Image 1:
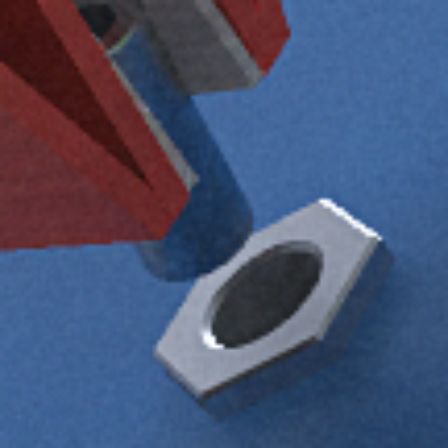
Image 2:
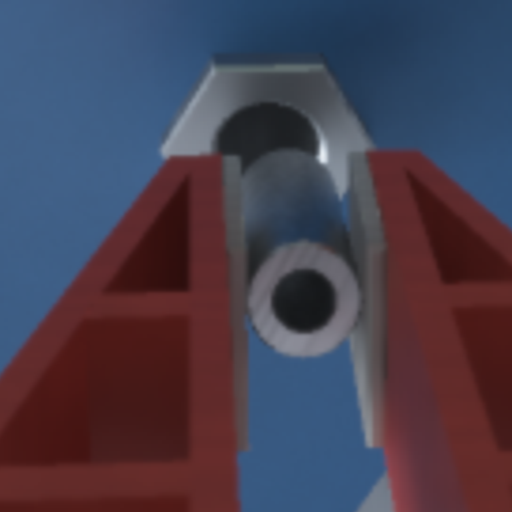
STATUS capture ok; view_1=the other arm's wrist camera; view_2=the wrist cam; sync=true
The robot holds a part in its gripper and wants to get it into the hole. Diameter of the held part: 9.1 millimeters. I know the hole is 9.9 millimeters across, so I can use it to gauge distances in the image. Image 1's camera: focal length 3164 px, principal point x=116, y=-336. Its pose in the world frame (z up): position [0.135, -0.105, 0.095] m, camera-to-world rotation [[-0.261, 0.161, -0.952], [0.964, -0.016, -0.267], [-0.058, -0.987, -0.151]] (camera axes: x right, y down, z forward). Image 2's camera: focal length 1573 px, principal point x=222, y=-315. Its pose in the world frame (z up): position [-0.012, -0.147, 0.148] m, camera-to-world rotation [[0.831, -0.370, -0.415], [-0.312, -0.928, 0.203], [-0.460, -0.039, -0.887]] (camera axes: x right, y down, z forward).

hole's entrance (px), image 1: x=262, y=293
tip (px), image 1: x=197, y=237
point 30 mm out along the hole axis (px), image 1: x=30, y=2
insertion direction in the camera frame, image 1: [0.57, 0.76, 0.31]
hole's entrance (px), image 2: x=268, y=152
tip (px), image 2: x=287, y=199
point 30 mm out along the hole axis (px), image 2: x=289, y=373
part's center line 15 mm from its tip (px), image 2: x=298, y=268
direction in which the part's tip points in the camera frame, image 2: [-0.02, -0.05, 1.00]
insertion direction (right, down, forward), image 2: [-0.02, -0.27, 0.96]
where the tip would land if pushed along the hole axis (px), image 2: x=282, y=152
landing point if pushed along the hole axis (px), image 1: x=253, y=307
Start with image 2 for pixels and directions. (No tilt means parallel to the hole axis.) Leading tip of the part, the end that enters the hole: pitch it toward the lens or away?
Toward the lens
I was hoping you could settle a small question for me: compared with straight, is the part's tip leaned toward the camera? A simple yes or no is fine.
No
